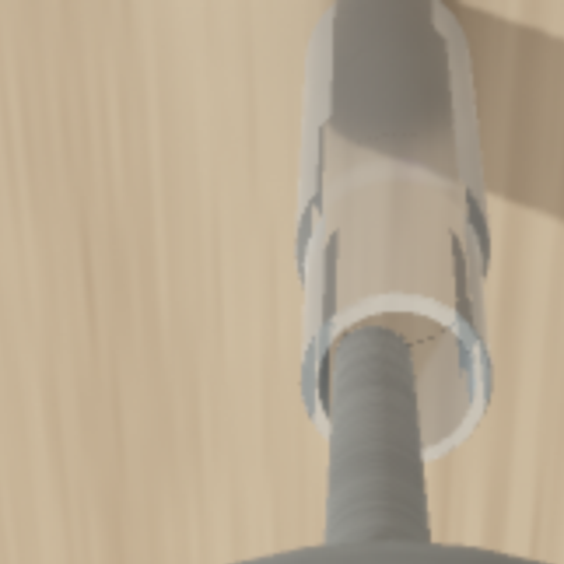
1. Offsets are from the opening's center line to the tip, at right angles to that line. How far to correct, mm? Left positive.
-2.5 mm
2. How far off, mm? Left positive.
2.5 mm
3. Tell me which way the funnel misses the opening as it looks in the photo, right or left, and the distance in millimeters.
Left, 2.5 millimeters
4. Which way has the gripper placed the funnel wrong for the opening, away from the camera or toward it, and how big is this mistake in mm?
Toward the camera, 18.7 mm.
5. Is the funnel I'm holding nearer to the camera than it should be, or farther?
It's nearer than it should be.
